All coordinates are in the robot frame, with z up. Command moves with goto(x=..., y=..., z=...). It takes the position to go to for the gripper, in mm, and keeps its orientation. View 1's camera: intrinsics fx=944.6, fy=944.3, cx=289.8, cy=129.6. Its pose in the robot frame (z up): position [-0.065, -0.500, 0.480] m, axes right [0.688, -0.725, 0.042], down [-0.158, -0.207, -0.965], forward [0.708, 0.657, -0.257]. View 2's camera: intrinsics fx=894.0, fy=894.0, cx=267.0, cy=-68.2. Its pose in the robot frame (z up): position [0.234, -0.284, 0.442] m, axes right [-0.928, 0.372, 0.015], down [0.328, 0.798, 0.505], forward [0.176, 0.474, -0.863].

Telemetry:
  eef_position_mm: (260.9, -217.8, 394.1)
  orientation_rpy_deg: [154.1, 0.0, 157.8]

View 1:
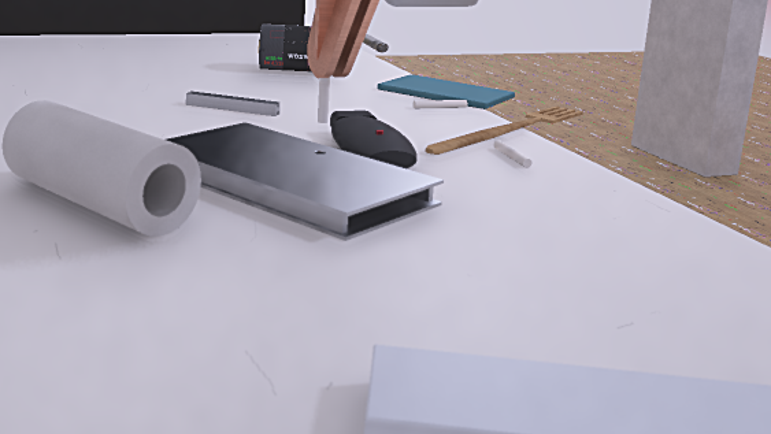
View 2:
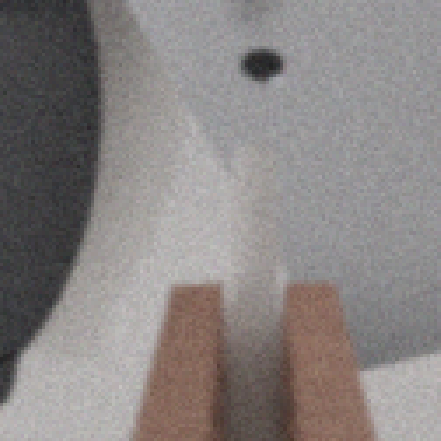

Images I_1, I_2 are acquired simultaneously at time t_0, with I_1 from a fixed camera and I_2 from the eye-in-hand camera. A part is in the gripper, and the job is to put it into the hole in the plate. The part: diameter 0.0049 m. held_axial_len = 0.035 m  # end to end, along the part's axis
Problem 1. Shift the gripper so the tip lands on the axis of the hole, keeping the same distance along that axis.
goto(x=259.4, y=-218.4, z=394.1)
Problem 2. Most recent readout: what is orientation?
[154.1, 0.0, 157.8]
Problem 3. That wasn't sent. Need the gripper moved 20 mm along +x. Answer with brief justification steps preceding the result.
Now at (260.9, -217.8, 394.1)
Move by (20.0, 0.0, 0.0)
x: 260.9 + 20.0 = 280.9
y: -217.8 + 0.0 = -217.8
z: 394.1 + 0.0 = 394.1
Answer: goto(x=280.9, y=-217.8, z=394.1)
